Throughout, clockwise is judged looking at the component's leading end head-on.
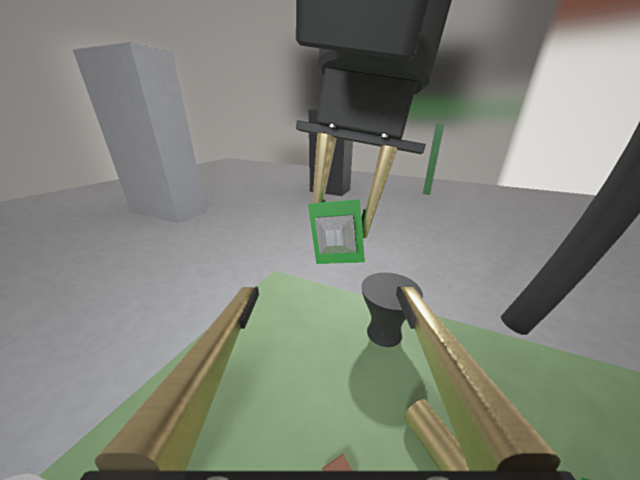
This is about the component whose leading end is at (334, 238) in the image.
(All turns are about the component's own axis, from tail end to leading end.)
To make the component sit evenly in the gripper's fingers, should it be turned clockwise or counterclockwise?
Clockwise
